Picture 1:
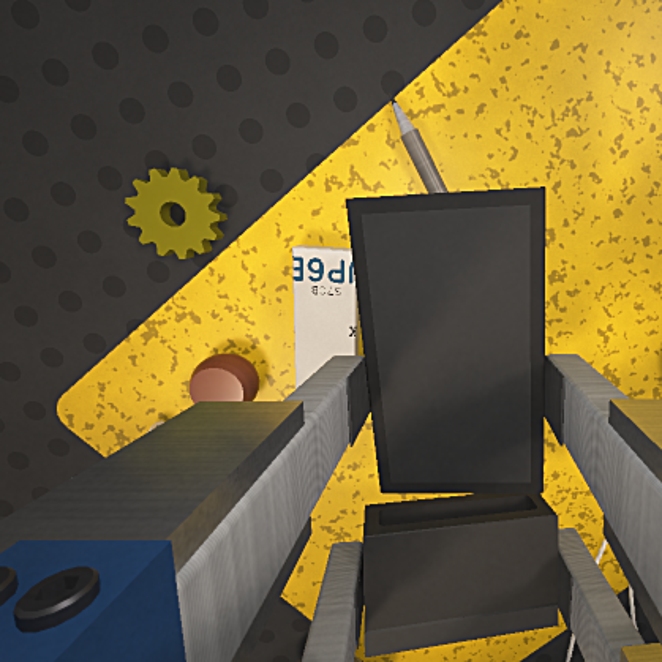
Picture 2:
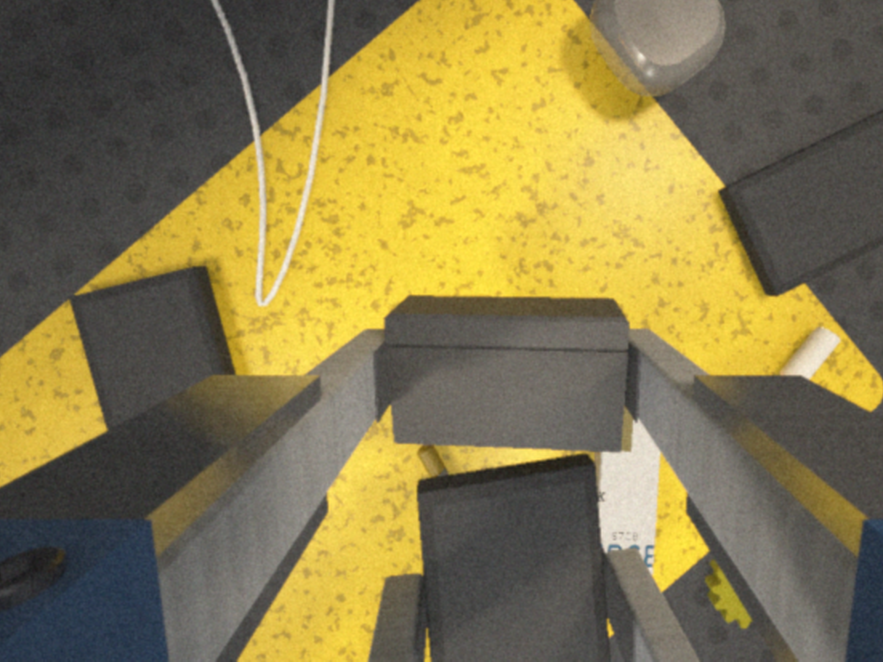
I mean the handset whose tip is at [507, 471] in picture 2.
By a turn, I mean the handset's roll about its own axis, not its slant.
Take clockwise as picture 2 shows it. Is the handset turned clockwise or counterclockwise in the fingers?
Counterclockwise
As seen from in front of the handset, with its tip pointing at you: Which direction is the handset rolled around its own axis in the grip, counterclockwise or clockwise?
Counterclockwise
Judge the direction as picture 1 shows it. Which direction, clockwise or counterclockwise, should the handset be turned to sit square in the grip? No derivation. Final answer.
Counterclockwise
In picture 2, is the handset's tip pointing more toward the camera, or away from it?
Toward
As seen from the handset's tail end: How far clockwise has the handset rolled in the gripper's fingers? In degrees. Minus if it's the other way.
3
